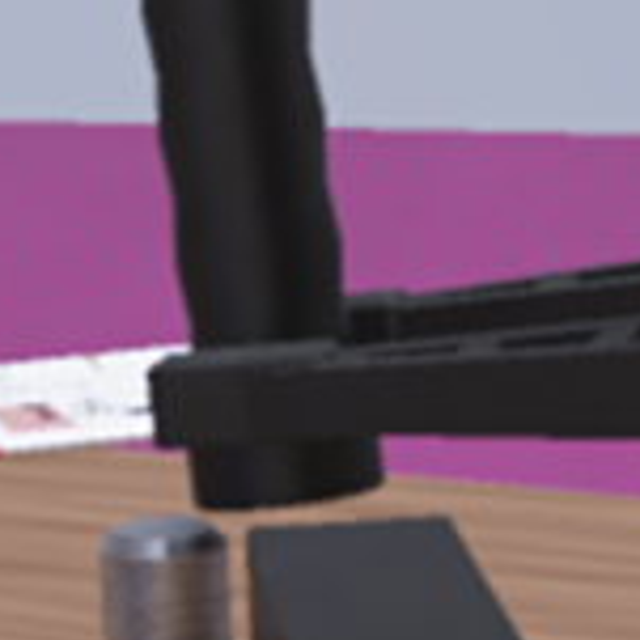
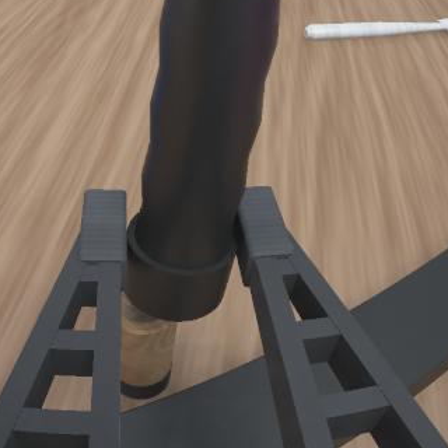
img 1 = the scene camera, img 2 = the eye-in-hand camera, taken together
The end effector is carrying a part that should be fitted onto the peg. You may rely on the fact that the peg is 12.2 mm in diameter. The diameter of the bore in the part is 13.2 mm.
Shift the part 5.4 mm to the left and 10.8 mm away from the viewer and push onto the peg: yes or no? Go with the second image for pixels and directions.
No. Swing the part's top 4.1 deg to the left and 7.2 deg toward the viewer, pivoting on its lower end. Then make that move, and push it straight on.
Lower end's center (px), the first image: (289, 496)
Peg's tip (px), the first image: (162, 527)
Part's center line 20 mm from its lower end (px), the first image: (262, 286)
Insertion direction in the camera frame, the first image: [0.08, 0.97, 0.24]
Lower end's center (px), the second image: (173, 283)
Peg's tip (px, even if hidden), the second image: (146, 245)
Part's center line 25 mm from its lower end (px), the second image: (195, 168)
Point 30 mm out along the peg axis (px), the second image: (151, 120)
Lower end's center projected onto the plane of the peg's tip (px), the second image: (172, 291)
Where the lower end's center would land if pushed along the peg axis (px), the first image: (290, 520)
